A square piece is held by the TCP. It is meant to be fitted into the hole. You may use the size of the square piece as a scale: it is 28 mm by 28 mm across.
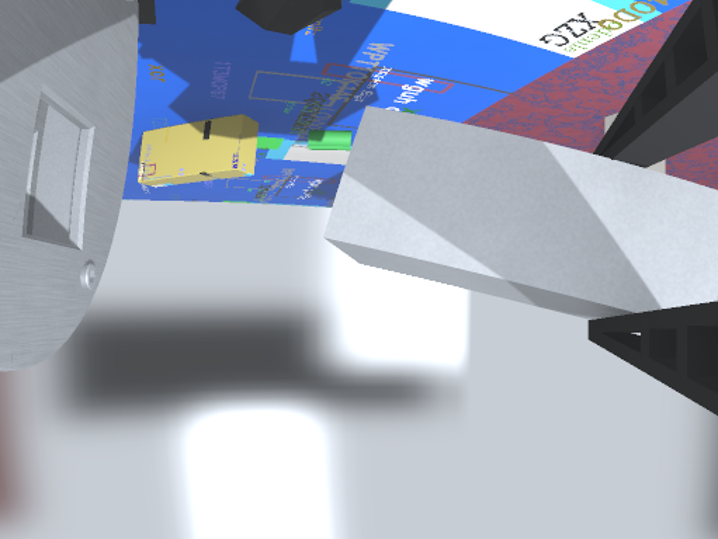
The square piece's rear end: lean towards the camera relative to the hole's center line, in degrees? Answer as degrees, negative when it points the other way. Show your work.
If it were straight, the square piece would be seen about 92° from end-on
It's seen about 72° from end-on
Its rear end leans 92 - 72 = 20° nearer to the camera, so its tip points further from the camera
=> 20

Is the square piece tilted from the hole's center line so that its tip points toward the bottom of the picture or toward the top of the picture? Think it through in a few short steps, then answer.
Tip at (361, 190)
50 mm back along its center line: (588, 243)
If it were straight, that would be at (575, 205)
The difference has a component of 32.3 px toward the bottom of the picture
At about 4.43 px/mm, that's 32.3 / 4.43 = 7.3 mm
Its rear end leans asin(7.3 / 50) = 8° that way, so its tip points toward the top of the picture
=> up

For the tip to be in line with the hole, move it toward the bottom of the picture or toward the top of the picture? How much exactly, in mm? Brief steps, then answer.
Tip at (361, 190), hole at (61, 173)
Gap along the axis ≈ 70.0 mm
Pushed straight in, it lands at (63, 193)
Its miss has a component of 20.0 px toward the bottom of the picture
Scale that way ≈ 4.53 px/mm
Offset = 20.0 / 4.53 = 4.4 mm
=> up, 4.4 mm

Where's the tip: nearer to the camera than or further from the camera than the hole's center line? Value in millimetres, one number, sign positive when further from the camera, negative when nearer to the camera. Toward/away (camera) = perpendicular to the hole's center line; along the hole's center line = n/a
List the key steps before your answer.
Tip at (361, 190), hole at (61, 173)
Gap along the axis ≈ 70.0 mm
Pushed straight in, it lands at (63, 193)
Its miss has a component of 2.4 px further from the camera
Scale that way ≈ 1.88 px/mm
Offset = 2.4 / 1.88 = 1.3 mm
=> 1.3

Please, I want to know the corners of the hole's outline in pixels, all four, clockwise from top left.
(43, 89), (92, 128), (80, 246), (24, 232)

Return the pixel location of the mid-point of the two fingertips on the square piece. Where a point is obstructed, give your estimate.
(599, 250)

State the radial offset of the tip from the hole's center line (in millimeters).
4.6 mm
